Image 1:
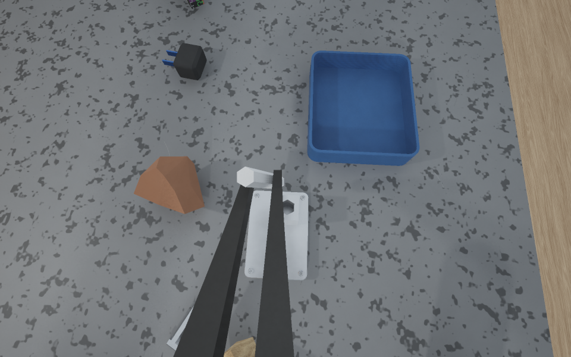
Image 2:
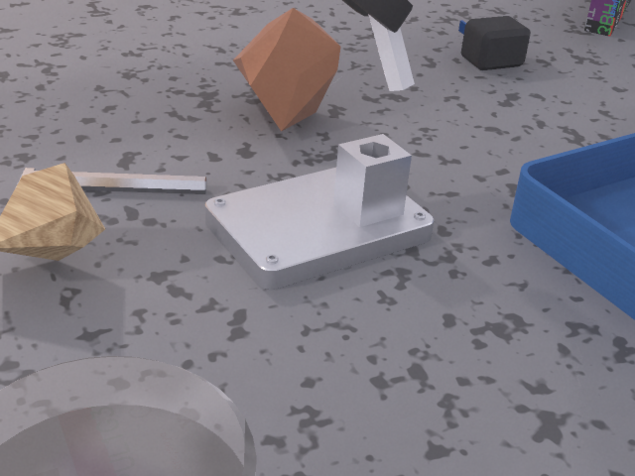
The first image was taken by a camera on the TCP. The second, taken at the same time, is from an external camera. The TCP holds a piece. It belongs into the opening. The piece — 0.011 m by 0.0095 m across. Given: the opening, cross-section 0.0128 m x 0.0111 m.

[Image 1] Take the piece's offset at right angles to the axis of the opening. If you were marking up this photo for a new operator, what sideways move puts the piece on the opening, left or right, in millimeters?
Right, 7 mm
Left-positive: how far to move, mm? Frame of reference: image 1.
-7 mm
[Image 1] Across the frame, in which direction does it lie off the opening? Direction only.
left
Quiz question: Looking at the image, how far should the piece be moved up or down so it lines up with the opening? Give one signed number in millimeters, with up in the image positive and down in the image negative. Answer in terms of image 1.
-15 mm
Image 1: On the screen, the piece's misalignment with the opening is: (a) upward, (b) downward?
(a) upward
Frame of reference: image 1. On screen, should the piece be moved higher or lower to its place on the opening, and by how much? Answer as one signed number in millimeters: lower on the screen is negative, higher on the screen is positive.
-15 mm
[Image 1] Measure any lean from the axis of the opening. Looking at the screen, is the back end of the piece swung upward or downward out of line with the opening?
downward
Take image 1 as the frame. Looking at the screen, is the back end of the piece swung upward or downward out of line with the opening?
downward
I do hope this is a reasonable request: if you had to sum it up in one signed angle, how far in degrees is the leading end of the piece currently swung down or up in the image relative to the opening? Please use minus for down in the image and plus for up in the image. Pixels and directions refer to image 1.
+14°
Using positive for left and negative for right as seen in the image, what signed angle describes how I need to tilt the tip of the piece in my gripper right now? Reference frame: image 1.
14°
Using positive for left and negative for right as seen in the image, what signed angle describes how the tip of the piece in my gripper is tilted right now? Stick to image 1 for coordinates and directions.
-14°
